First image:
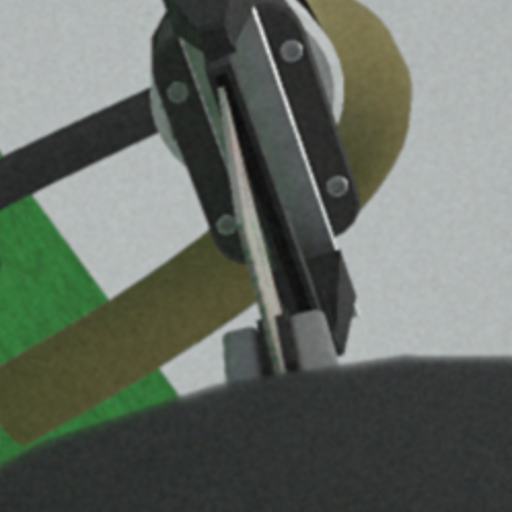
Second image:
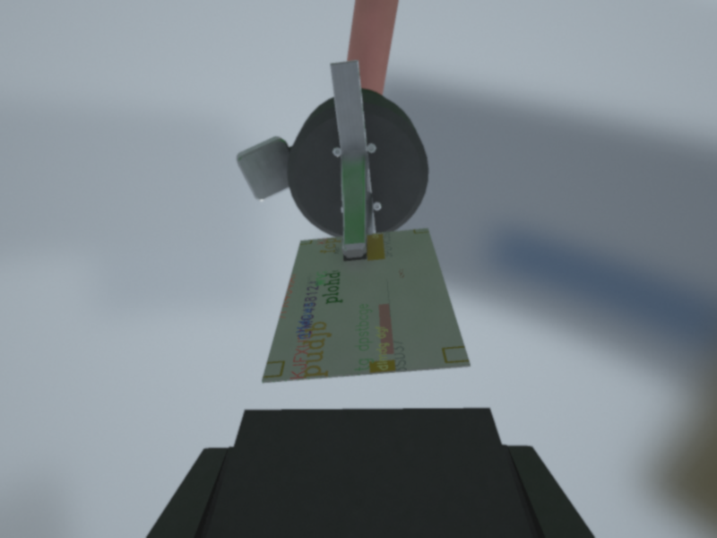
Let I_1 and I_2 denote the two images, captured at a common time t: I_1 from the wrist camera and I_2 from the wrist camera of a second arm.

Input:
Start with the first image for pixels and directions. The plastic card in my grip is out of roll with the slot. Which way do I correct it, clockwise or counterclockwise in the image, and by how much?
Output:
Counterclockwise, by 5°.
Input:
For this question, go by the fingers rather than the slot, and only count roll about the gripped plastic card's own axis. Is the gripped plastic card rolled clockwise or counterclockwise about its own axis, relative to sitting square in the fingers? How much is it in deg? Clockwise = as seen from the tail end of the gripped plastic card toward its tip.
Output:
0°
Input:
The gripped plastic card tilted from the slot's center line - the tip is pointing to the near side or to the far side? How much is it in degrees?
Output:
0°
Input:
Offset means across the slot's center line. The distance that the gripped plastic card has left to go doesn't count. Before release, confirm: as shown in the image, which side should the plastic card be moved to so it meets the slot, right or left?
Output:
Right
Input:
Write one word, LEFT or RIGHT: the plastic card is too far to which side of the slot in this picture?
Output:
LEFT
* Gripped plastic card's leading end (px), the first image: [258, 234]
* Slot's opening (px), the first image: [270, 214]
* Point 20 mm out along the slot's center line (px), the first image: [278, 245]
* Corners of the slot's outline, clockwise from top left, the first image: [214, 76], [226, 72], [323, 343], [311, 347]
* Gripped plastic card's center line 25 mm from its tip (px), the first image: [267, 278]
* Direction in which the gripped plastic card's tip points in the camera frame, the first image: [0.02, -0.32, 0.95]
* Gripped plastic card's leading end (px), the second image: [364, 374]
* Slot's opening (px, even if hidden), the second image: [366, 415]
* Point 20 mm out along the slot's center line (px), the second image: [366, 360]
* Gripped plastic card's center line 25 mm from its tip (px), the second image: [364, 318]
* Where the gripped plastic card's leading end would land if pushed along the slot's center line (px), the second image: [364, 407]
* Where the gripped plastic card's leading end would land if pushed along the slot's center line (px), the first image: [255, 217]
